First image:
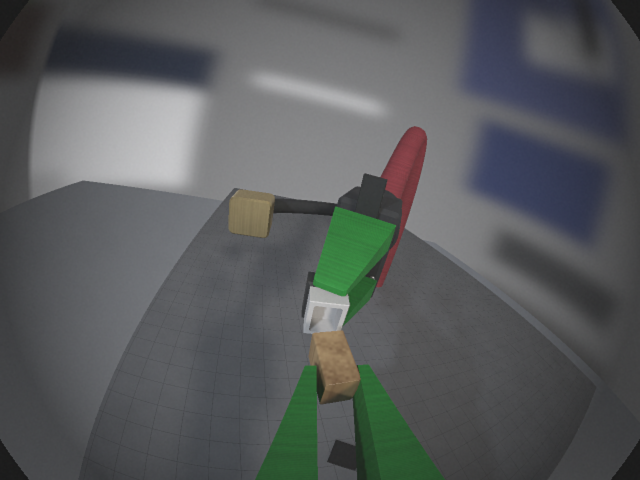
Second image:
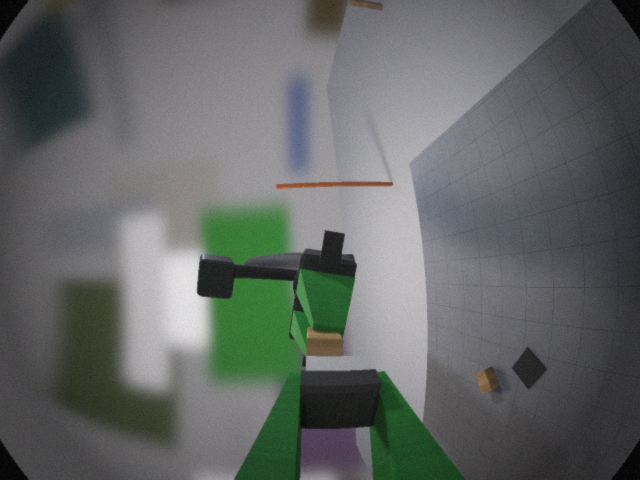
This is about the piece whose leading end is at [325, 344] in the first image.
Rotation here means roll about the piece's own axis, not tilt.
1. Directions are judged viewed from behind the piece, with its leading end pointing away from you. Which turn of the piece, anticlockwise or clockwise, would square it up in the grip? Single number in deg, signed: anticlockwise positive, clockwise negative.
5.6
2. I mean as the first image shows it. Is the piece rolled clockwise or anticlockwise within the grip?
clockwise
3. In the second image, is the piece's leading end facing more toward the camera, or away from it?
toward
